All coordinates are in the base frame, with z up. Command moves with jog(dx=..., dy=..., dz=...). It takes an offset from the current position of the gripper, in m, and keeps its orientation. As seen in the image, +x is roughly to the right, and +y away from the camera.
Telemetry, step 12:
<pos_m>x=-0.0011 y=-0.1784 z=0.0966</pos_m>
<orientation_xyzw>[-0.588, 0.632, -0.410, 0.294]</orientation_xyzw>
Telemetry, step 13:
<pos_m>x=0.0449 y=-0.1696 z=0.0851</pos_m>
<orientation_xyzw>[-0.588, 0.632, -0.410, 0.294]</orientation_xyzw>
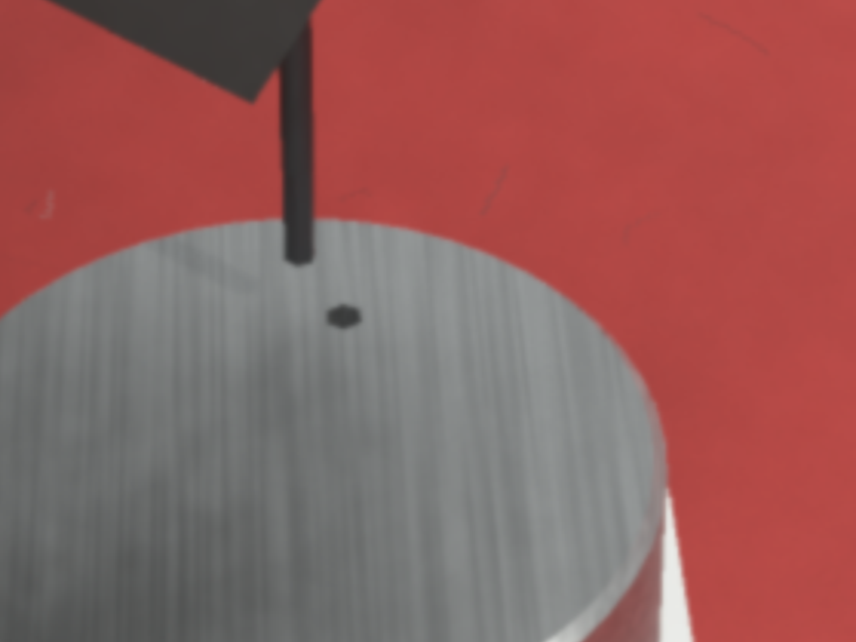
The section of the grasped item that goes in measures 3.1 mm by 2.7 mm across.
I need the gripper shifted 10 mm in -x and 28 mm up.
jog(dx=-0.0100, dy=0.0000, dz=0.0280)
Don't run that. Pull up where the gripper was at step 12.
x=-0.0011 y=-0.1784 z=0.0966
